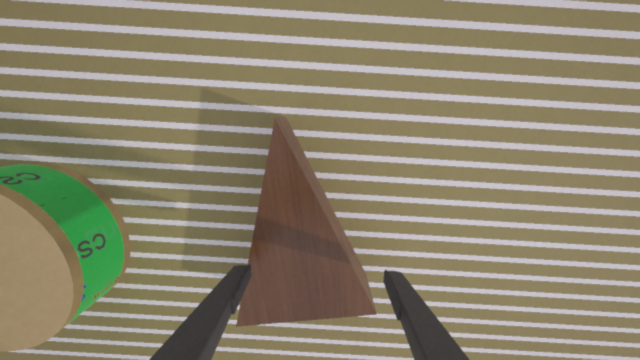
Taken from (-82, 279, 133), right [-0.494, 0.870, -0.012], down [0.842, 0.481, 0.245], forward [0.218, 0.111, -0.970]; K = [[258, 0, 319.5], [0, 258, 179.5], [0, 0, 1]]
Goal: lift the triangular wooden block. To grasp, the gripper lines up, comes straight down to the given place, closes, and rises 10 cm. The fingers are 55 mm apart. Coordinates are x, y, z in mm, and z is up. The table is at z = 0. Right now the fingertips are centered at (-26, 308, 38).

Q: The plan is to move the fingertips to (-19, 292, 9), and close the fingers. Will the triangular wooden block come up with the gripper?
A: No.

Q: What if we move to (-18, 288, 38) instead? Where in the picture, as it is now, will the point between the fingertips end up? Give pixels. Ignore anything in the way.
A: (265, 264)

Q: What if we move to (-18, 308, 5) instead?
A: (311, 247)

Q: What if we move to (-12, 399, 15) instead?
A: (449, 339)
